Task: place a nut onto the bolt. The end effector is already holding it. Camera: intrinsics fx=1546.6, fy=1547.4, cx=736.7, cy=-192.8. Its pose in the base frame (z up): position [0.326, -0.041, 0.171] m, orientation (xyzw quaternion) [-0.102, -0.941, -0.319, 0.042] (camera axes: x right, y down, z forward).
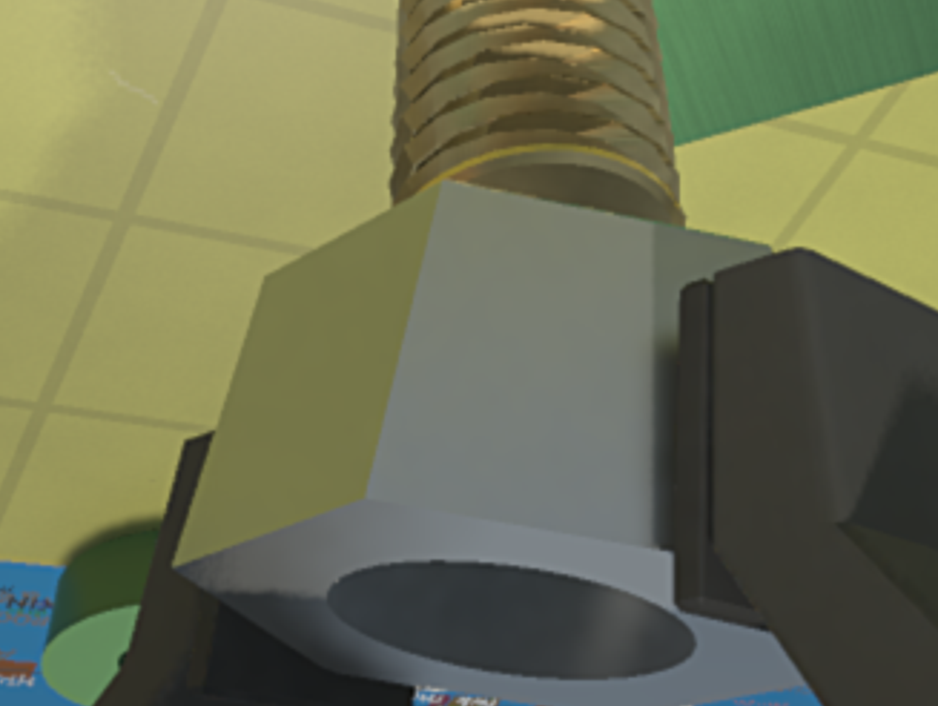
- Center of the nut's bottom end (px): (562, 329)
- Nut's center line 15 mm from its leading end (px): (526, 539)
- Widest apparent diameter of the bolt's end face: 276 px
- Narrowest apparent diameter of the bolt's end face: 173 px
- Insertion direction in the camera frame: [-0.15, -0.59, 0.79]
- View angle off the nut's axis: 66°
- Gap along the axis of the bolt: 7.8 mm
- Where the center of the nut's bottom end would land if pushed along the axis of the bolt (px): (557, 244)
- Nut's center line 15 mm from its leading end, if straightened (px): (575, 521)
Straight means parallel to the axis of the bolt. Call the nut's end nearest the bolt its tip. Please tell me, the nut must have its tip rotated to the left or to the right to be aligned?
To the left.
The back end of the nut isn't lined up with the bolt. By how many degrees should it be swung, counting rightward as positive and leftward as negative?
+13°
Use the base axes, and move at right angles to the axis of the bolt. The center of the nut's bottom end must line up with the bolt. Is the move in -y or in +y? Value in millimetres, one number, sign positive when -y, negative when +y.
-0.8
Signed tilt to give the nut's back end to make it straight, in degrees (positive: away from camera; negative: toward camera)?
-10°
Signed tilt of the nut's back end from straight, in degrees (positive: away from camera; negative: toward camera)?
+10°
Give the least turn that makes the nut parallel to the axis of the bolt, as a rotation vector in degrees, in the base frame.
[7, -15, 0]
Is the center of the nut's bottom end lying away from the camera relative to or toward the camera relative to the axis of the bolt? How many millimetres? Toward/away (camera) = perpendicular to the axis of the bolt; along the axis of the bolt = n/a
1.1 mm toward
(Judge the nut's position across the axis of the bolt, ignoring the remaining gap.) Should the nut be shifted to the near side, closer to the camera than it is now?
No
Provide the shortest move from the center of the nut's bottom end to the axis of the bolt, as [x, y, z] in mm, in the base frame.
[1.6, 0.8, 0.0]
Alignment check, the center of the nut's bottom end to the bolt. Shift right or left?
Left
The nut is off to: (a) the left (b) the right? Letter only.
b
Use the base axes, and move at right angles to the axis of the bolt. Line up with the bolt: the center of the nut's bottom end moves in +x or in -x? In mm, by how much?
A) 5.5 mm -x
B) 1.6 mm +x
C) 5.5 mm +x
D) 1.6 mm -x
B
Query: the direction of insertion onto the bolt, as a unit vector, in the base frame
[0.00, 0.00, -1.00]
